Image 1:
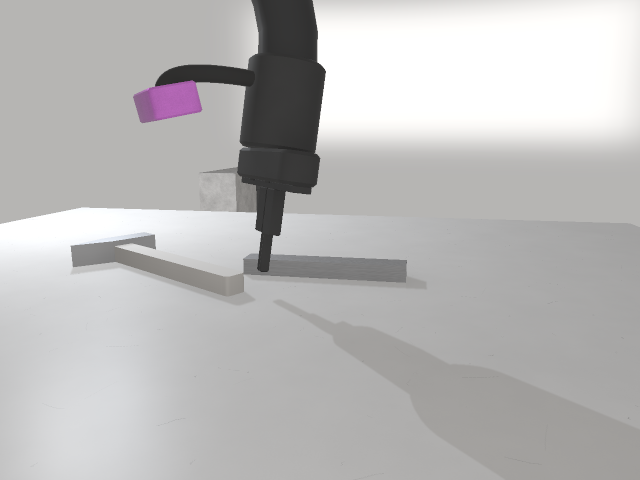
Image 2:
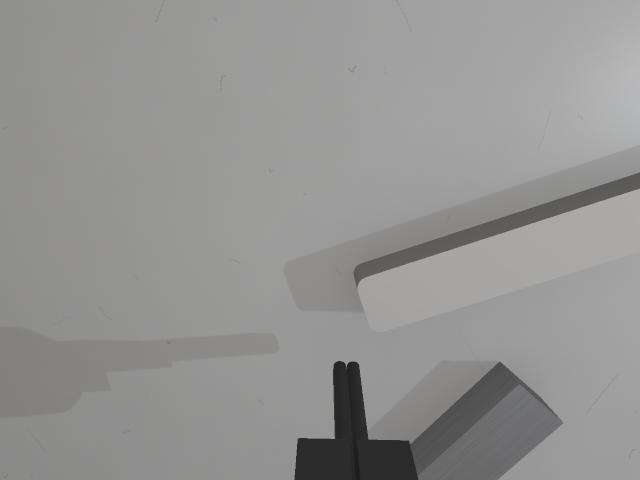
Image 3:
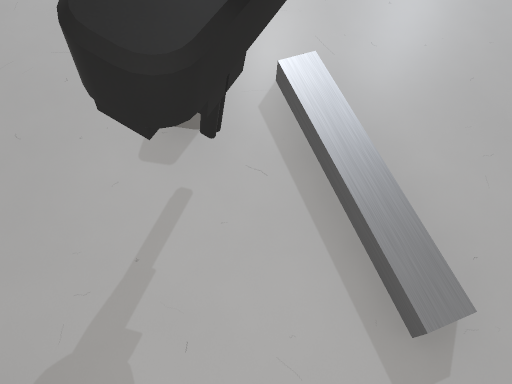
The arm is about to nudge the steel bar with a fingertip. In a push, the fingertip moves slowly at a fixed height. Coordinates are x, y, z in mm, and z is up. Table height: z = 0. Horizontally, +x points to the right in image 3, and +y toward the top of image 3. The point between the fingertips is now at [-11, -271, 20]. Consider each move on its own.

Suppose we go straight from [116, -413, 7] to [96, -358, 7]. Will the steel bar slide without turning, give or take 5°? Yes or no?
Yes

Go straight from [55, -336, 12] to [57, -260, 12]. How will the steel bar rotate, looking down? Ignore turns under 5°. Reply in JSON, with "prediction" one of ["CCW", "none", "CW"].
{"prediction": "CW"}

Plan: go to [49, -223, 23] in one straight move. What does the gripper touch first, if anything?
Nothing
